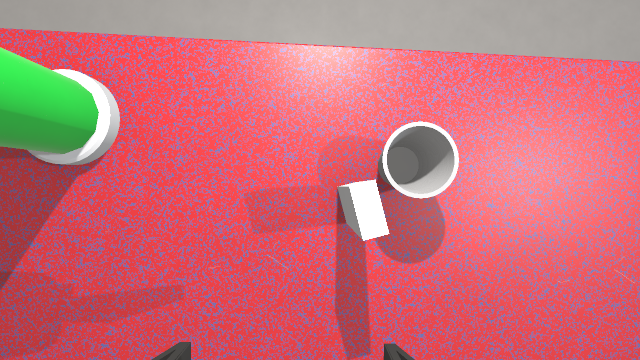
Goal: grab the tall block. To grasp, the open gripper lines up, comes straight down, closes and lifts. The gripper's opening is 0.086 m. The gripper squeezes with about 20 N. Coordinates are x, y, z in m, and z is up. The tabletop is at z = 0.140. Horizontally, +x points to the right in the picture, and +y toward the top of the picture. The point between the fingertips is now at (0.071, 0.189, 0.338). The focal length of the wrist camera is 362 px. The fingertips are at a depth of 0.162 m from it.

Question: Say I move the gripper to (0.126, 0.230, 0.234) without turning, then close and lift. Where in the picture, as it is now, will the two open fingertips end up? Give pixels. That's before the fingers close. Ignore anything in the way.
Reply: (313, 233) and (429, 235)

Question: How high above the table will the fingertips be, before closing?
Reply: 0.094 m

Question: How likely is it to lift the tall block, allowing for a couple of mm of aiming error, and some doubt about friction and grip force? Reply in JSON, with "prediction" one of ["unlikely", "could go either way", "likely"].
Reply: {"prediction": "could go either way"}

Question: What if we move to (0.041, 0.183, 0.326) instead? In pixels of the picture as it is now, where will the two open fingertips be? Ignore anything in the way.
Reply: (136, 358) and (317, 359)
